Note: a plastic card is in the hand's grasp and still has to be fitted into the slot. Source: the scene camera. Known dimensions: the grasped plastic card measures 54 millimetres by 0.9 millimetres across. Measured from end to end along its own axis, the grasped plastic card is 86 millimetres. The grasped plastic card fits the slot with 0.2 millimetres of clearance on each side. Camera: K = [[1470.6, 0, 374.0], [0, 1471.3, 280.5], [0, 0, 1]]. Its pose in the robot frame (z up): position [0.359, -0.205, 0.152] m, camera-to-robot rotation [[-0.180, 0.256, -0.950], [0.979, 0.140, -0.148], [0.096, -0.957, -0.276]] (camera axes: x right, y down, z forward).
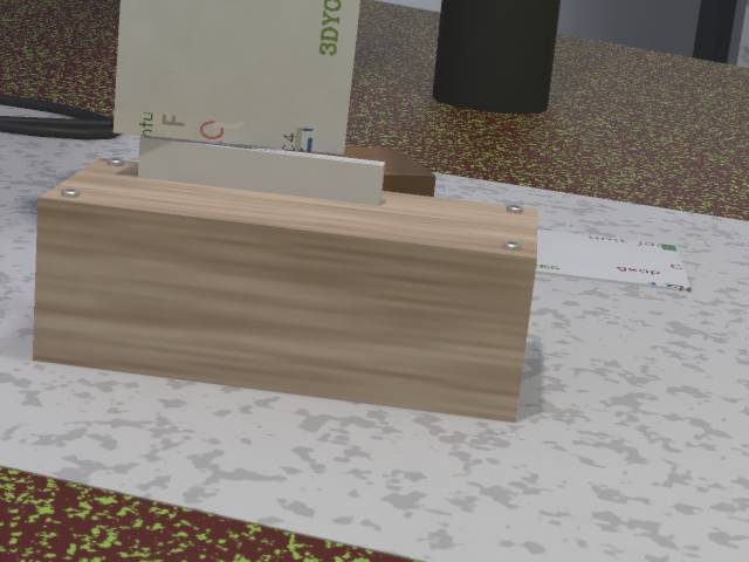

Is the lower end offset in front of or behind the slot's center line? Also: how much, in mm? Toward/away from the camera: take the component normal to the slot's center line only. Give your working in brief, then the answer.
Lower end at (229, 143), slot at (262, 149)
Gap along the axis ≈ 0.5 mm
Pushed straight in, it lands at (229, 145)
Its miss has a component of 1.2 px away from the viewer
Scale that way ≈ 0.84 px/mm
Offset = 1.2 / 0.84 = 1.4 mm
Answer: behind, 1.4 mm
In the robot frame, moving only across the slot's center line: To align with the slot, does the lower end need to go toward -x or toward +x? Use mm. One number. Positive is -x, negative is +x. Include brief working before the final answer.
Move to the right ≈ 7.8 mm, along [-0.25, 0.97, 0.00]
Move away from the viewer ≈ -1.5 mm, along [-0.97, -0.25, 0.00]
x: 7.8 × -0.25 + -1.5 × -0.97 = -0.5 mm
Answer: 0.5
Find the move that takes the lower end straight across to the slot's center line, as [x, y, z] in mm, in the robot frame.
[-0.5, 7.9, 0.0]
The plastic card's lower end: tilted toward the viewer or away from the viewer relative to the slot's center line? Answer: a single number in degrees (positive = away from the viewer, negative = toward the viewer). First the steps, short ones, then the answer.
If it were straight, the plastic card would be seen about 79° from end-on
It's seen about 76° from end-on
Its upper end leans 79 - 76 = 3° toward the viewer, so its lower end points away from the viewer
Answer: 3
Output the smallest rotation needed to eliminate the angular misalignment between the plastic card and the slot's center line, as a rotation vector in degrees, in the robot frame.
[1, -2, 0]
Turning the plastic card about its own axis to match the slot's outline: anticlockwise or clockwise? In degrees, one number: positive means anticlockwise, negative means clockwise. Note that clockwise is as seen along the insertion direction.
-9
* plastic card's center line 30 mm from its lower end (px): (239, 15)
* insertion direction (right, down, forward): [-0.10, 0.96, 0.28]
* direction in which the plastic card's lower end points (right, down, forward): [-0.11, 0.94, 0.32]
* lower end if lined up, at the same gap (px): (262, 147)
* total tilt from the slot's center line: 3 degrees
